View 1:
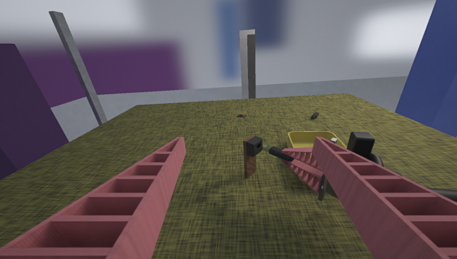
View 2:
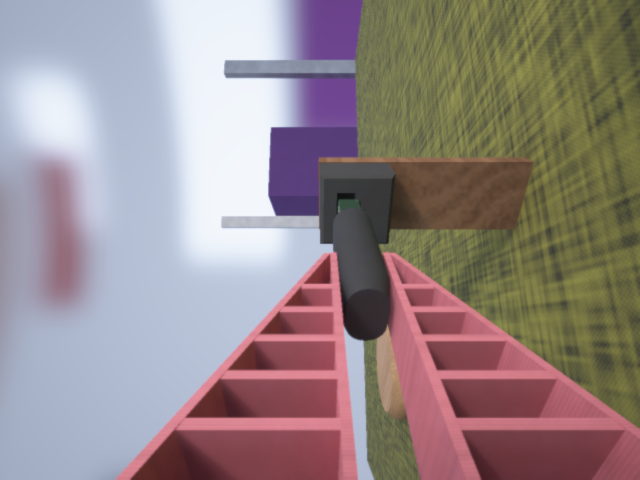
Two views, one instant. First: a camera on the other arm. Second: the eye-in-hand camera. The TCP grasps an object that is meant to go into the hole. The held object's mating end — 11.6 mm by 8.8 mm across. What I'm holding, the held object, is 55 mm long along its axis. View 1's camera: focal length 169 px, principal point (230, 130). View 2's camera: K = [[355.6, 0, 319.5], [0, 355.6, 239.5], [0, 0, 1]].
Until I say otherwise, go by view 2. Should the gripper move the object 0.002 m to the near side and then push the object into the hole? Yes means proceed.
No. That move goes the wrong way. Move the object 0.002 m to the far side. Then guide it straight in.
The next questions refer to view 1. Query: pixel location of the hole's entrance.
(258, 145)
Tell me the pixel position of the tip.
(264, 147)
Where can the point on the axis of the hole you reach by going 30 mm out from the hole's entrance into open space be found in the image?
(273, 151)
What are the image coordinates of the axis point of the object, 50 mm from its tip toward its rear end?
(290, 157)
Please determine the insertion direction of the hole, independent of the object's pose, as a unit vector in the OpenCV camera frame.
[-0.72, -0.26, 0.65]
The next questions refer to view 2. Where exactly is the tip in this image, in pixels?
(347, 214)
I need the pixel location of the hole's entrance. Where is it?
(345, 208)
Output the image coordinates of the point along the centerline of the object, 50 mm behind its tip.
(364, 301)
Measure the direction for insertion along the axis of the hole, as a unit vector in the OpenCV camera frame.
[0.00, -0.45, 0.89]
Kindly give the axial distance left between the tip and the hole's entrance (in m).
0.011 m
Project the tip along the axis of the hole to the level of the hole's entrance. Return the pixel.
(345, 203)
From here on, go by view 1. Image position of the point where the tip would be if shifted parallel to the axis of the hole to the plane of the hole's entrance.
(259, 145)
